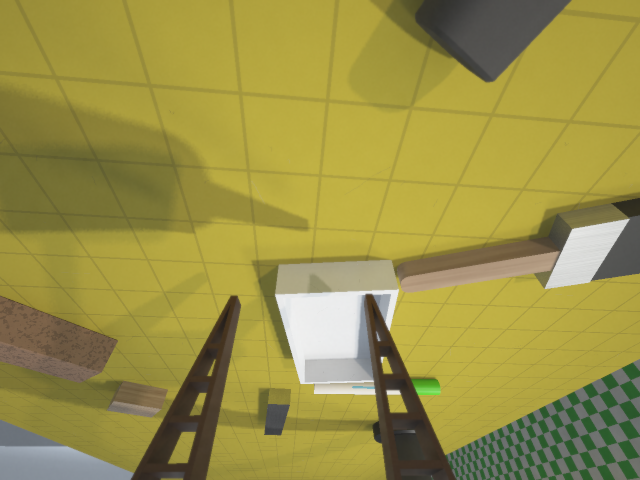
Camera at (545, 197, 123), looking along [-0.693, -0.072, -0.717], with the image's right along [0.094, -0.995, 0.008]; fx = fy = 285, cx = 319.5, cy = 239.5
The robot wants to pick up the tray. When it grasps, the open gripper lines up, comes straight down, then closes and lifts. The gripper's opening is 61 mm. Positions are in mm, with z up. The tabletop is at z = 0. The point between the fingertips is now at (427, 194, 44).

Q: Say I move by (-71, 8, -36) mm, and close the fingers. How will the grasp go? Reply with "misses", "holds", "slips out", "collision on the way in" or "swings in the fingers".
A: holds
